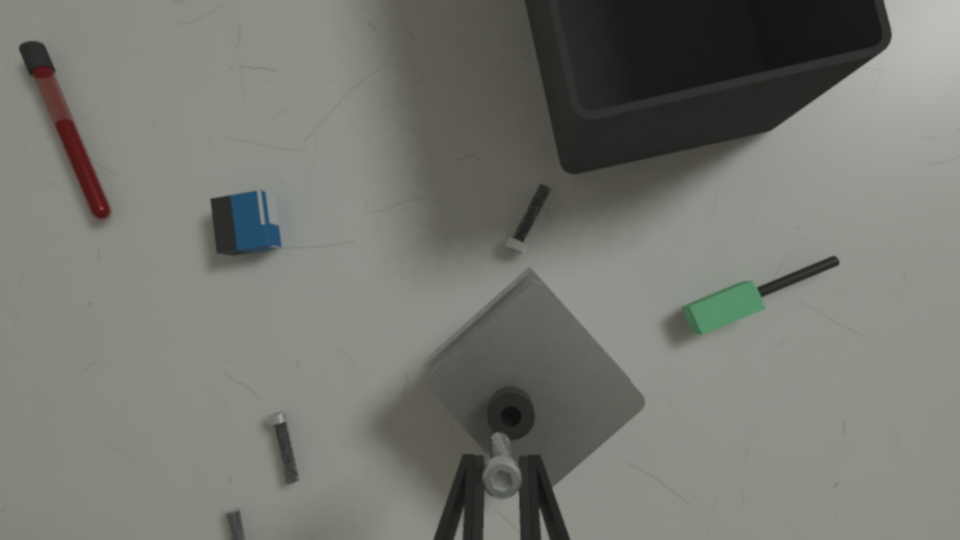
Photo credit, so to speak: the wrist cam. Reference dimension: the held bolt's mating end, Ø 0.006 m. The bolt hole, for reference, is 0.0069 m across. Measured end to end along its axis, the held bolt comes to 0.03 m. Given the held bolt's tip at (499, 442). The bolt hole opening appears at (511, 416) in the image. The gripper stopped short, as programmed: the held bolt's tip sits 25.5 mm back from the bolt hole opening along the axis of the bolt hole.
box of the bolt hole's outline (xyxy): [500, 406, 521, 426]
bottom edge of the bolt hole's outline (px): (511, 426)
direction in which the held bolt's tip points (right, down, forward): [0.01, -0.01, 1.00]
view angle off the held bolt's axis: 17 degrees
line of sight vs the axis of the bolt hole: 15 degrees
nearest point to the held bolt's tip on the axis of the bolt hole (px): (512, 439)
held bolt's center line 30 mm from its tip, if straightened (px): (498, 481)

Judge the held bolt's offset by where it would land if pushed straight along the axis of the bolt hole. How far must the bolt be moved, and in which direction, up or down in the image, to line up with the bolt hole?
0.8 mm up

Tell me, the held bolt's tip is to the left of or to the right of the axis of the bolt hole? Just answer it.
left

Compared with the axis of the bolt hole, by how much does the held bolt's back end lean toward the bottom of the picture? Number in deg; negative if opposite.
0
